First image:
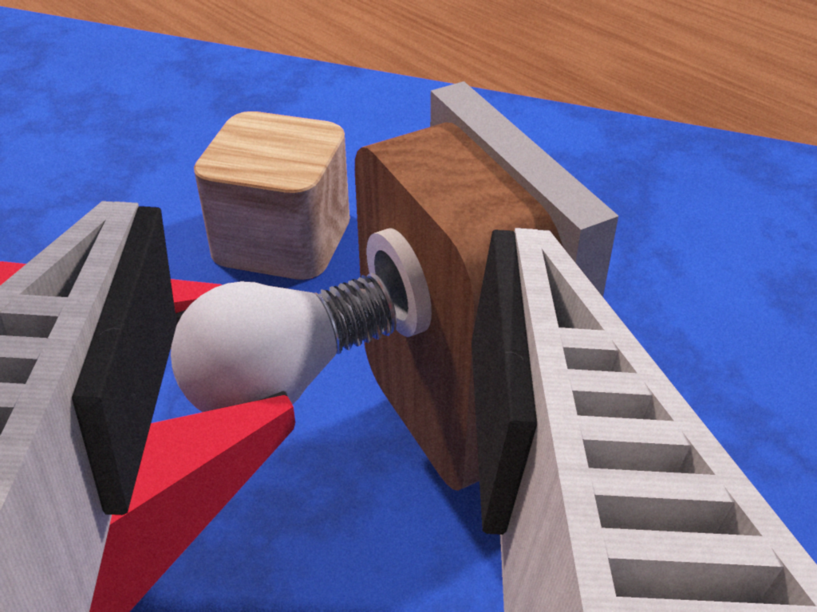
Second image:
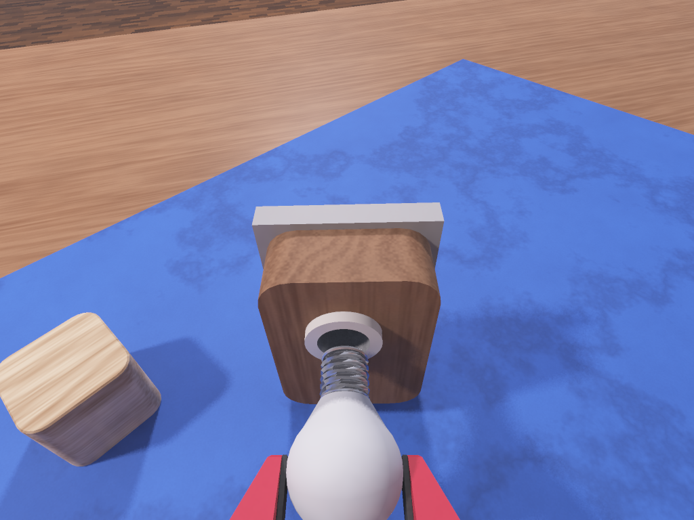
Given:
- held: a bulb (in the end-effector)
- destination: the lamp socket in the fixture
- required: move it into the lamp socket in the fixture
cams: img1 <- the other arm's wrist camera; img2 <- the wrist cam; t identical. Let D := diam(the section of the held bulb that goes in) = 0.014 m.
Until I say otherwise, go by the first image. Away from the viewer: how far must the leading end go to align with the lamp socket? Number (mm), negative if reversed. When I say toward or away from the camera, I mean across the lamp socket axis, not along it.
-2.6
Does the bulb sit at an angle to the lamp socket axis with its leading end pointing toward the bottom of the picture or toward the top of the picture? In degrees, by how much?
0.0 degrees
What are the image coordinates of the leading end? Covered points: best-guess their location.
(382, 302)
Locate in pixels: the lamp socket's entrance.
(390, 285)
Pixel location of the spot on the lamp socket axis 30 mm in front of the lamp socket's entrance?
(255, 333)
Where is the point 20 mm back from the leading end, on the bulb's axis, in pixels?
(295, 334)
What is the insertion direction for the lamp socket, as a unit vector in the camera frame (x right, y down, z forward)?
[0.88, -0.33, 0.33]
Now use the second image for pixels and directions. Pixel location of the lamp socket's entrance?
(343, 343)
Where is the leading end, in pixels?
(344, 357)
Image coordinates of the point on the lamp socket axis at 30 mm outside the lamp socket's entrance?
(343, 451)
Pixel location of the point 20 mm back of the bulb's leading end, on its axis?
(344, 424)
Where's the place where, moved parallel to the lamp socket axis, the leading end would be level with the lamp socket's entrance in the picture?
(344, 350)
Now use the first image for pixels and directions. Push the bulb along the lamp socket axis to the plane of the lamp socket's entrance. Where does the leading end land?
(391, 299)
